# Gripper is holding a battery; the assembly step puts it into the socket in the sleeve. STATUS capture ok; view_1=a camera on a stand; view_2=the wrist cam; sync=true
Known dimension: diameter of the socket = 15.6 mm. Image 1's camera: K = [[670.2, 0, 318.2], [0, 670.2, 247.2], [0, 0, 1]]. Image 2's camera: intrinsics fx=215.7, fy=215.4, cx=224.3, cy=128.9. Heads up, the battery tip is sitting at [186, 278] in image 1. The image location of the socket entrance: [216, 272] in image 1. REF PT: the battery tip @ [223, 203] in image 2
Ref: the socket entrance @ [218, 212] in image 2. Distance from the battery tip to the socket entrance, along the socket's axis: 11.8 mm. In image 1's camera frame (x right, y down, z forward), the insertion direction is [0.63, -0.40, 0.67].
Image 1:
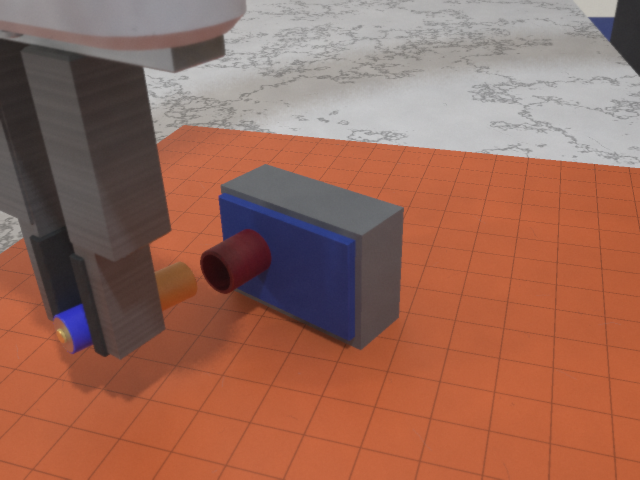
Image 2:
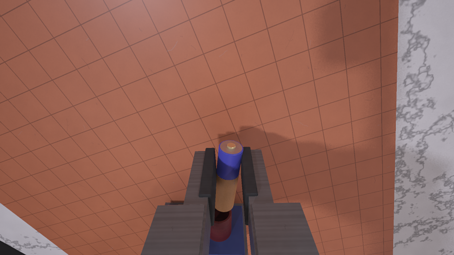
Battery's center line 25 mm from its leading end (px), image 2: [226, 177]
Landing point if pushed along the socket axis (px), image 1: [209, 265]
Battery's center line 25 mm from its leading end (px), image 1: [129, 305]
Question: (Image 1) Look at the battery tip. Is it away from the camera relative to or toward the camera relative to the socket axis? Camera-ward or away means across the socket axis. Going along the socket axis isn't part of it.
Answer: Away
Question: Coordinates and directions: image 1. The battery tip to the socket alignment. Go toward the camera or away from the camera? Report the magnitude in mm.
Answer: Toward, 1.4 mm
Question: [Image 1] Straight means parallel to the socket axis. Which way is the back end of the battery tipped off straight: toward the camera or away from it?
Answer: The back end is tipped away from the camera.
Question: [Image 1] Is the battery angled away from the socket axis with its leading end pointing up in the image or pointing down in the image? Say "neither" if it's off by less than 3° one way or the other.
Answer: Down
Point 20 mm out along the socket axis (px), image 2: [218, 193]
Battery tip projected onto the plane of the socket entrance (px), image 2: [223, 214]
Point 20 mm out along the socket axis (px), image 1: [176, 295]
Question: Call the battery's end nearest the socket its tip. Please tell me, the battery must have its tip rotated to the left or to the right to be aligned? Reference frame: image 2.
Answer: To the right.
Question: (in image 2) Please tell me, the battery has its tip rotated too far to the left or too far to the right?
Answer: Too far to the left.
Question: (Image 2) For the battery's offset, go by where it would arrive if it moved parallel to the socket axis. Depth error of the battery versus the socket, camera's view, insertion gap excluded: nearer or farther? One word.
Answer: nearer
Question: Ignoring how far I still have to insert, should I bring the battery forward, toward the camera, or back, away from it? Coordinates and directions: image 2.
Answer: I should bring it back.
